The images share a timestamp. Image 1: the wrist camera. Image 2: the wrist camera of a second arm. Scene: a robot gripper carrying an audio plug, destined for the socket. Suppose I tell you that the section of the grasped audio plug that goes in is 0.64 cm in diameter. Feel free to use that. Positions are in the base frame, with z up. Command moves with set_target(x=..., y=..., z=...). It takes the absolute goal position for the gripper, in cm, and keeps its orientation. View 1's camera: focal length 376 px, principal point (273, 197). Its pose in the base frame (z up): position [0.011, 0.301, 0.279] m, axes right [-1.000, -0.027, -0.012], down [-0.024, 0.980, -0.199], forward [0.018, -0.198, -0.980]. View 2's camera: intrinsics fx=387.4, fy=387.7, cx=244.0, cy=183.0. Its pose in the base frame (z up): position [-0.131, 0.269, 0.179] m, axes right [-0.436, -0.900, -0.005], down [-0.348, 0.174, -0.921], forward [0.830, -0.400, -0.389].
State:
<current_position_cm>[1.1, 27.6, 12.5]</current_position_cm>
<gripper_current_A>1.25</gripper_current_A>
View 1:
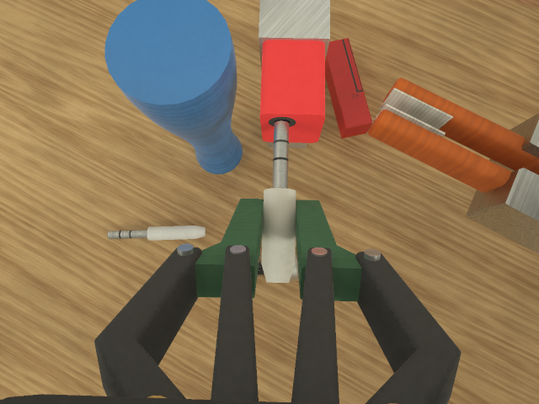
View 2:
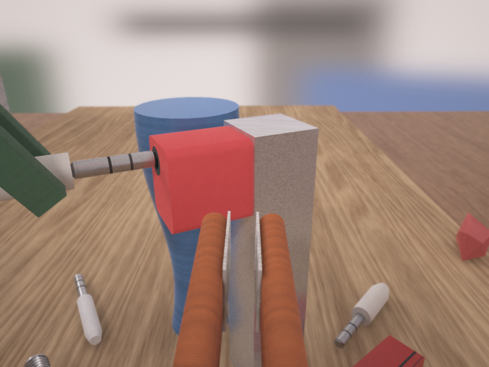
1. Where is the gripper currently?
[1.1, 27.6, 12.5]
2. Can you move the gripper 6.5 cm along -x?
set_target(x=-5.4, y=27.6, z=12.5)
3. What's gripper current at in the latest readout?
1.25 A
